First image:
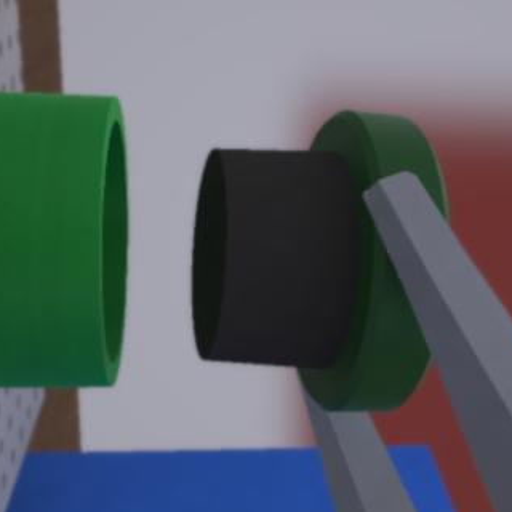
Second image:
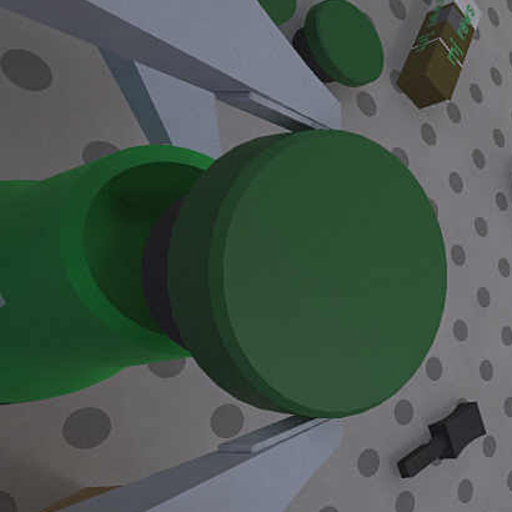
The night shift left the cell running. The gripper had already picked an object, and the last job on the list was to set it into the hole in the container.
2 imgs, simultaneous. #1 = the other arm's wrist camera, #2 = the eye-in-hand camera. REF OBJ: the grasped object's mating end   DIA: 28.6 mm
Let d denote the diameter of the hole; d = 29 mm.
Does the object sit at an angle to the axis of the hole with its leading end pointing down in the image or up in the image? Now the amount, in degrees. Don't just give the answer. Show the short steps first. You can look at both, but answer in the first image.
Leading end at (207,254)
20 mm back along its center line: (354,261)
If it were straight, that would be at (360,256)
The difference has a component of 5.6 px down in the image
At about 7.49 px/mm, that's 5.6 / 7.49 = 0.7 mm
Its tail end leans asin(0.7 / 20) = 2° that way, so its leading end points up in the image
Final answer: up, 2°

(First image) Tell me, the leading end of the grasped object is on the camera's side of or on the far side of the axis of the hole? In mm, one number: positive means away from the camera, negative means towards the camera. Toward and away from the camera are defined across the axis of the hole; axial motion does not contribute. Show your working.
The first image: leading end at (207,254), hole at (116,242)
The second image: leading end at (236,273), hole at (188,250)
Let g be the gap along the axis, d the offset away from the first image's camera, and s the offset downward in the first image
s ≈ 1.3 mm
In the first image it looks 11.3 mm out along the axis: 1.0 g + 0.1 d = 11.3
In the second image it looks 5.2 mm across the axis (down is positive): 1.0 d - 0.04 s = 5.2
Solving: g = 10.8 mm, d = 5.3 mm
Final answer: 5.3

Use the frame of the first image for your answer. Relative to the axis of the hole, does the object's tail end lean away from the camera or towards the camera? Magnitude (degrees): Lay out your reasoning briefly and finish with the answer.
Leading end at (207,254)
20 mm back along its center line: (354,261)
If it were straight, that would be at (360,256)
The difference has a component of 4.2 px away from the camera
At about 1.4 px/mm, that's 4.2 / 1.4 = 3.0 mm
Its tail end leans asin(3.0 / 20) = 9° that way, so its leading end points towards the camera
Final answer: away, 9°
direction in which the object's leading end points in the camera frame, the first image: [-0.95, -0.05, -0.29]
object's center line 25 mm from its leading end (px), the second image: (355,275)
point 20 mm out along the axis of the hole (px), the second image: (272,229)
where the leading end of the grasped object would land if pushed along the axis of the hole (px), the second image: (192,283)
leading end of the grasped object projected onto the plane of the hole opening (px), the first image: (120,252)

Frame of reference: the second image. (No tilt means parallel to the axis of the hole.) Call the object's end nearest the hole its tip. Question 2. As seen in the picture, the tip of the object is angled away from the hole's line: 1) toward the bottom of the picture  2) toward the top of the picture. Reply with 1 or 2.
2

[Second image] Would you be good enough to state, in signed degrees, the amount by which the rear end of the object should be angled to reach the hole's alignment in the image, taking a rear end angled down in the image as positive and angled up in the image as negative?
-9°
